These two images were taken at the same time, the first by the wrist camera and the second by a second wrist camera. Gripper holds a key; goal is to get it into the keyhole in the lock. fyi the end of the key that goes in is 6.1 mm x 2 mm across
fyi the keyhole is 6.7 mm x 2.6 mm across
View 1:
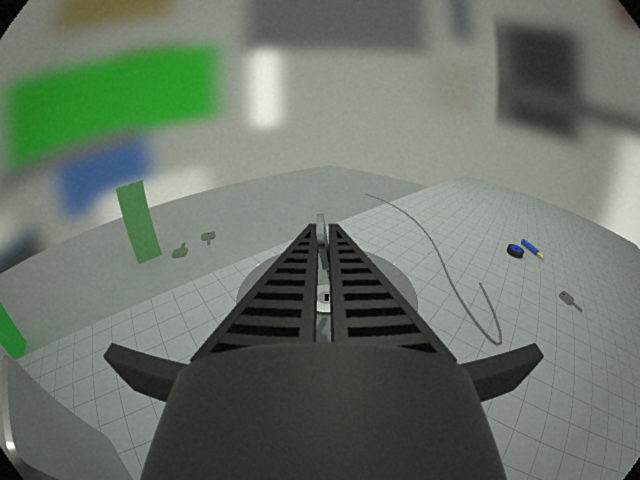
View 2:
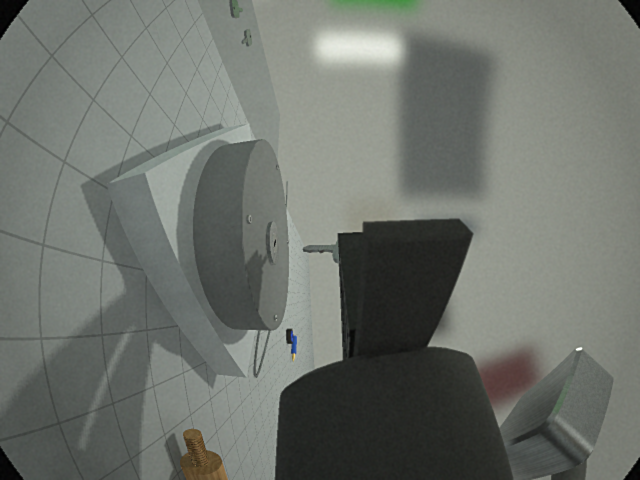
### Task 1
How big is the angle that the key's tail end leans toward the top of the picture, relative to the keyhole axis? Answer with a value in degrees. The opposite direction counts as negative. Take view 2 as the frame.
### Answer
-2
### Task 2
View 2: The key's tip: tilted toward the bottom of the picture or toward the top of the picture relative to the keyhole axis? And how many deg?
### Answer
2 degrees up
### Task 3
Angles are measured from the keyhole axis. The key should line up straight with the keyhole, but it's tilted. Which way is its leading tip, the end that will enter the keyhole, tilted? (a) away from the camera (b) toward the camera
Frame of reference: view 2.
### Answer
a
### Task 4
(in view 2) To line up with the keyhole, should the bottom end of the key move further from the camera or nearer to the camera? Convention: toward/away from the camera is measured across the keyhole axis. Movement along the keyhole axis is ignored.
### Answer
Further
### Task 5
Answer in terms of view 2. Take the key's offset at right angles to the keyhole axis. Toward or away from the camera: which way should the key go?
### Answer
Away from the camera
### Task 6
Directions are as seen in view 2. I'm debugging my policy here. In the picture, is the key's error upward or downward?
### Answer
Downward
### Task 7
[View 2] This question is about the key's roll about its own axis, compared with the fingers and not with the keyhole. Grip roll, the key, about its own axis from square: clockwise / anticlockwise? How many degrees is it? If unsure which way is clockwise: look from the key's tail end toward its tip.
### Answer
Hard to tell from this view: somewhere between 13 degrees clockwise and 19 degrees anticlockwise. I'd look again from closer, or from another side.
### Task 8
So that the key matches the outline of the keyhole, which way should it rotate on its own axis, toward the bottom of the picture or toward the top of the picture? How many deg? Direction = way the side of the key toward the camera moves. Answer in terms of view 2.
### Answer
Hard to tell from this view: somewhere between 28 degrees up and 4 degrees down. A closer look or another angle would help.
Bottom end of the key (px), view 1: (330, 280)
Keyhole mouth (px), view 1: (326, 297)
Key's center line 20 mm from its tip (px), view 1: (326, 256)
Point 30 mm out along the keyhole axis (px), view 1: (327, 257)
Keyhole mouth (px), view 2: (274, 242)
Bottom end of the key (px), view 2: (303, 249)
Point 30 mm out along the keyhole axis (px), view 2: (323, 240)
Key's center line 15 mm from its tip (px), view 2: (327, 249)
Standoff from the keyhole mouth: 1.78 cm
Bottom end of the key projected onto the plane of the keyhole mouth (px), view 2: (274, 250)
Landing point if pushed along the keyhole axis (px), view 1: (330, 303)
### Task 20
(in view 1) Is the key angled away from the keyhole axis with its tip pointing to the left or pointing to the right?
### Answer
Right
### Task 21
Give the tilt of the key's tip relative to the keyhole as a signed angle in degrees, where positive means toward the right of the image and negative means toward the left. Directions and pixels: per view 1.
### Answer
+7°
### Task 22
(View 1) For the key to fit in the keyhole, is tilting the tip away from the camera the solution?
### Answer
No
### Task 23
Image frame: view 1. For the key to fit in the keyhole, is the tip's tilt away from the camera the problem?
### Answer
Yes
